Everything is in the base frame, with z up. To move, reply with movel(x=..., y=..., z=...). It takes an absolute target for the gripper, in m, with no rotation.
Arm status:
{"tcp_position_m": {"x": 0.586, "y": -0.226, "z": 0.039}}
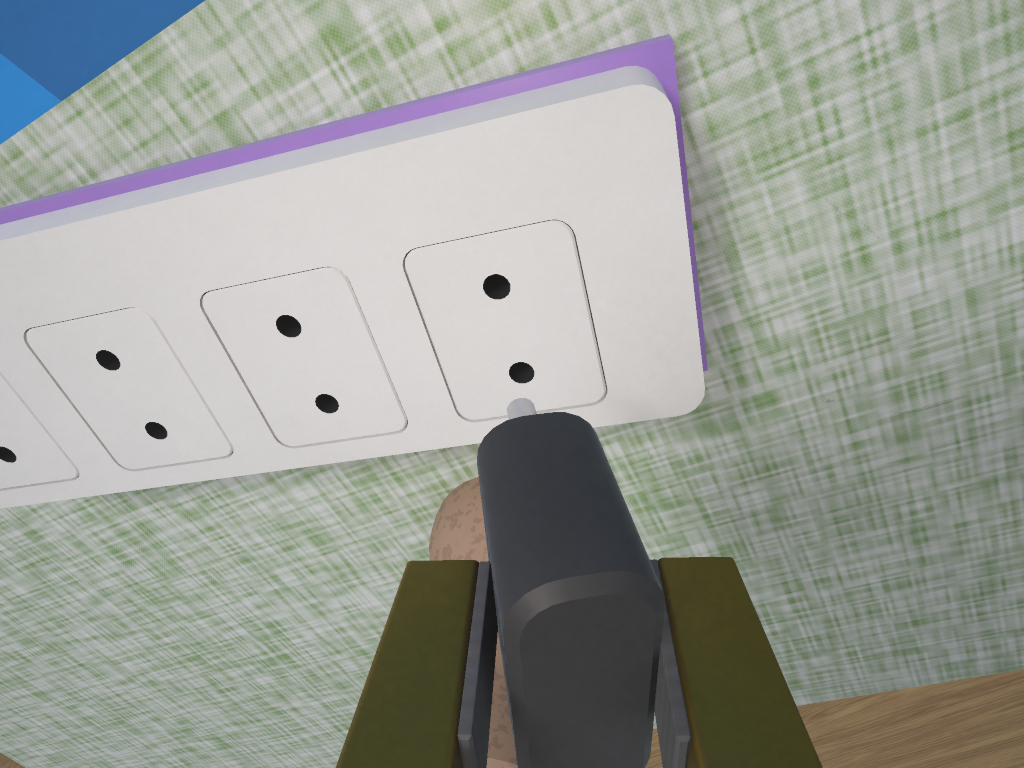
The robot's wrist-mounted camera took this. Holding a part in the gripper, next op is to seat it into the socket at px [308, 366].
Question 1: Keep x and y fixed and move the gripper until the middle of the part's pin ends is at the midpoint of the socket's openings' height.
movel(x=0.586, y=-0.226, z=0.012)

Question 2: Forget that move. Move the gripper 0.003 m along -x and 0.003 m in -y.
movel(x=0.583, y=-0.229, z=0.039)
